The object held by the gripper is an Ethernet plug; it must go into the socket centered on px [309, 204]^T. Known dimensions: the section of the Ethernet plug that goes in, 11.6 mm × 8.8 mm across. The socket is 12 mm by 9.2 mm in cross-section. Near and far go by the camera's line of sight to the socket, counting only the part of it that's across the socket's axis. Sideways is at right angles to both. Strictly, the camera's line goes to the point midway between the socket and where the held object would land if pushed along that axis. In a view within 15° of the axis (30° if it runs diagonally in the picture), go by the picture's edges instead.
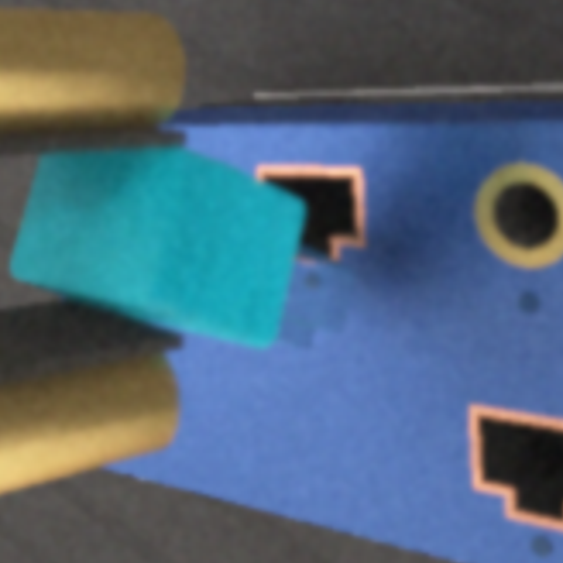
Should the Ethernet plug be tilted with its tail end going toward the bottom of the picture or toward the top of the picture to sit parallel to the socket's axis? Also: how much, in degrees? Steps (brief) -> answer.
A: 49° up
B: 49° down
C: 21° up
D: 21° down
Tip at (301, 292)
30 mm back along its center line: (117, 222)
If it were straight, that would be at (106, 365)
The difference has a component of 132.6 px toward the top of the picture
At about 12.28 px/mm, that's 132.6 / 12.28 = 10.8 mm
Its tail end leans asin(10.8 / 30) = 21° that way, so its tip points toward the bottom of the picture
So: D
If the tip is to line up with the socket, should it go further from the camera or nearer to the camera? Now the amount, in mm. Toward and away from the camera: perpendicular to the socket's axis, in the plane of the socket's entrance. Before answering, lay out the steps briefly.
Tip at (301, 292), socket at (309, 204)
Gap along the axis ≈ 8.6 mm
Pushed straight in, it lands at (343, 276)
Its miss has a component of 9.8 px nearer to the camera
Scale that way ≈ 7.66 px/mm
Offset = 9.8 / 7.66 = 1.3 mm
So: Further, 1.3 mm
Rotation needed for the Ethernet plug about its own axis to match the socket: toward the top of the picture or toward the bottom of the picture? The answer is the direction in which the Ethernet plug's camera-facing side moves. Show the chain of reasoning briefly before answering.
Across its tip, its midline runs from (292, 334) to (310, 250)
Matched to the socket, that would run from (295, 335) to (308, 250)
So it's rolled about 4° toward the bottom of the picture
So: Up
